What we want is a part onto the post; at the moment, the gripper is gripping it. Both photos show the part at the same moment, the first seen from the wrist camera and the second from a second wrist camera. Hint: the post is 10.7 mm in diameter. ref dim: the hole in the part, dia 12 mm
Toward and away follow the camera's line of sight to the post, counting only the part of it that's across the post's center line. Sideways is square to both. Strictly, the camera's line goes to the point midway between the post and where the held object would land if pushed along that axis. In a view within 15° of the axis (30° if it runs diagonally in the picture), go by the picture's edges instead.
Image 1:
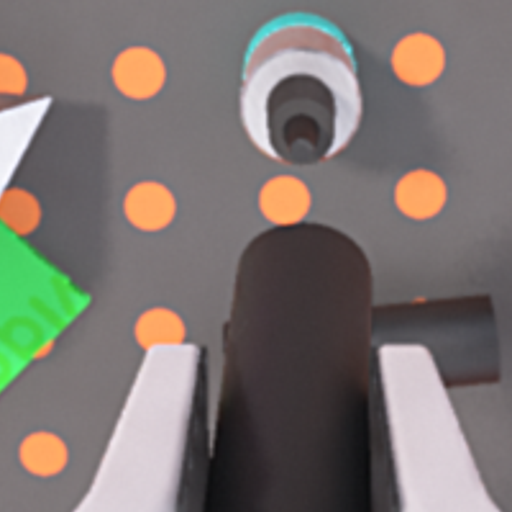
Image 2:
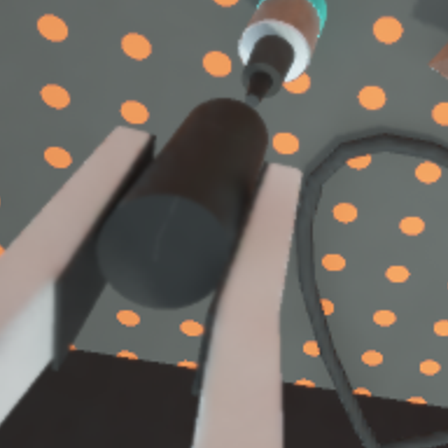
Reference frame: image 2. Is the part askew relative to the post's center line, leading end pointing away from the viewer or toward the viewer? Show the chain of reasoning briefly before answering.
If it were straight, the part would be seen about 37° from end-on
It's seen about 20° from end-on
Its rear end leans 37 - 20 = 17° toward the viewer, so its leading end points away from the viewer
Answer: Away

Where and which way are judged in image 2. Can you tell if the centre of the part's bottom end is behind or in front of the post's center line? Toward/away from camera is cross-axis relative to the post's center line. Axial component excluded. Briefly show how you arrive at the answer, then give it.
Image 2: leading end at [225, 137], post at [252, 101]
Image 1: leading end at [304, 275], post at [301, 150]
Let g be the gap along the axis, d the offset away from image 2's camera, and s the offset to the right in image 2
s ≈ -1.7 mm
In image 2 it looks 8.3 mm out along the axis: 0.55 g + 0.83 d + 0.01 s = 8.3
In image 1 it looks 14.5 mm out along the axis: 0.27 g - 0.94 d - 0.23 s = 14.5
Solving: g = 26.4 mm, d = -7.4 mm
Answer: In front

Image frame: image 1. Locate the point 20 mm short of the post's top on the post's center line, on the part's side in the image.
[303, 195]

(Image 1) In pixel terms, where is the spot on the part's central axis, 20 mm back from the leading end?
[295, 393]

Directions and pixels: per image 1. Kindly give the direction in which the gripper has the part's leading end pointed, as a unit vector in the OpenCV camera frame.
[0.07, -0.57, 0.82]

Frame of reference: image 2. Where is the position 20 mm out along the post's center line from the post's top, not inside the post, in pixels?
[229, 150]

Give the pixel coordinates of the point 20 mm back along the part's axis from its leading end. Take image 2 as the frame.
[205, 175]

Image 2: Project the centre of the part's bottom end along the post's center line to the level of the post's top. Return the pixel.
[257, 72]

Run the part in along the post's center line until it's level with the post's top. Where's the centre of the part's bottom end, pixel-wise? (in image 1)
[302, 206]

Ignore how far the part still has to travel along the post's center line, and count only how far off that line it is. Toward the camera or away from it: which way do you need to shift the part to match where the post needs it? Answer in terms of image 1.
Toward

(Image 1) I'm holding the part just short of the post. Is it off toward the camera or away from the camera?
It's off away from the camera.

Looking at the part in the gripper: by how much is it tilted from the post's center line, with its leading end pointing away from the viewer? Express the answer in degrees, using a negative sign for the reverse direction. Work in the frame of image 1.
-17
